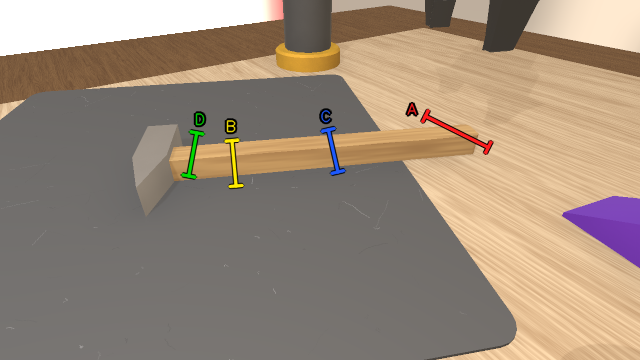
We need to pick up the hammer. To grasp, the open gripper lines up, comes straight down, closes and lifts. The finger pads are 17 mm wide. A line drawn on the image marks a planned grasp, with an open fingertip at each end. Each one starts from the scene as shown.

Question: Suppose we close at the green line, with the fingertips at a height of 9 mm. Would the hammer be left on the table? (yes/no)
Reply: no

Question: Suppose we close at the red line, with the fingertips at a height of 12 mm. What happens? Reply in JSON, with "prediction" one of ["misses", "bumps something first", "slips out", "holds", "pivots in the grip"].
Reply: {"prediction": "pivots in the grip"}

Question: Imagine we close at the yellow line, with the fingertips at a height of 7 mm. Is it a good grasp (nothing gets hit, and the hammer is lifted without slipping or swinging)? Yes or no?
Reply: Yes
